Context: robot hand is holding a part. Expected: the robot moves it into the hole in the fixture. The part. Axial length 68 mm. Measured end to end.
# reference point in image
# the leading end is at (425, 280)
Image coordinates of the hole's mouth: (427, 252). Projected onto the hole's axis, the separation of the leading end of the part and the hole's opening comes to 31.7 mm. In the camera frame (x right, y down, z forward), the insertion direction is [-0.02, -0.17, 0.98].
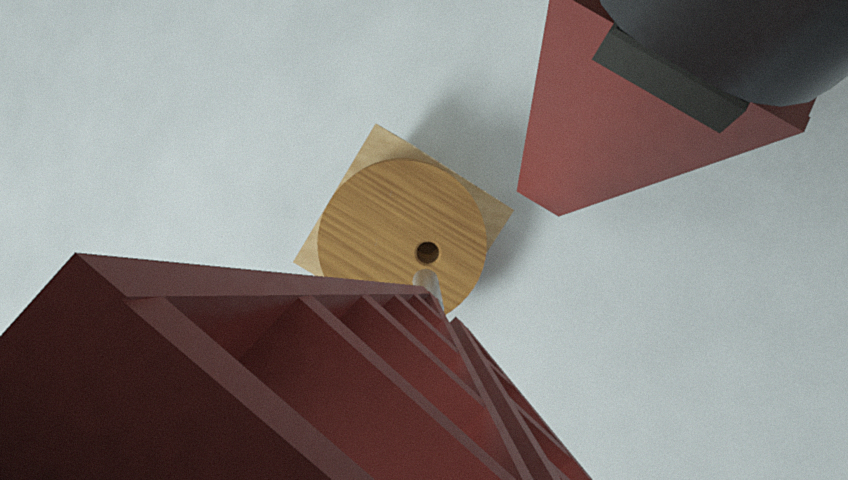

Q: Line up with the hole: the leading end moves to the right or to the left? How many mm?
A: 1.5 mm right
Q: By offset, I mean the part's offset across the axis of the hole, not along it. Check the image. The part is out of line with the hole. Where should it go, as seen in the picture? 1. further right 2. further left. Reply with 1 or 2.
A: 1
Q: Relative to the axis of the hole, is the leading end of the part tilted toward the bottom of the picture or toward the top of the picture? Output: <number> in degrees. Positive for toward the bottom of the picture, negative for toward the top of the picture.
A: 0.2
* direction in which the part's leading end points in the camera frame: [-0.03, -0.17, 0.98]
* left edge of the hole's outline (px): (416, 253)
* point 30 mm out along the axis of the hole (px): (430, 273)
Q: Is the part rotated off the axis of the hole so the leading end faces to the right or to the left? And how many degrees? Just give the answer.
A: 0.3 degrees left
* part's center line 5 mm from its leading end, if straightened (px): (425, 284)
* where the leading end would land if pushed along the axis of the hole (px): (423, 257)
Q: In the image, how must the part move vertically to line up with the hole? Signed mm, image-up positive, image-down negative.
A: +1.7 mm
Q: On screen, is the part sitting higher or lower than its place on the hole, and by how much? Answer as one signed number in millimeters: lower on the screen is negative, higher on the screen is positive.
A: -1.7 mm
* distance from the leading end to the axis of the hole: 2.3 mm
